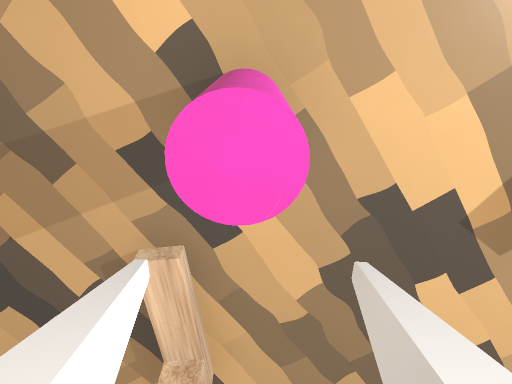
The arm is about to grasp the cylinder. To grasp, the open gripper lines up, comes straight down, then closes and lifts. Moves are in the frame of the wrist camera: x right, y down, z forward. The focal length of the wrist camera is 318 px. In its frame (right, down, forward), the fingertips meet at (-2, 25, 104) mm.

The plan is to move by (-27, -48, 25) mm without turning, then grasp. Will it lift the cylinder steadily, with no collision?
No.

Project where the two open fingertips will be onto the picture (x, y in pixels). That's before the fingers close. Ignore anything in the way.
(102, 135) and (268, 137)
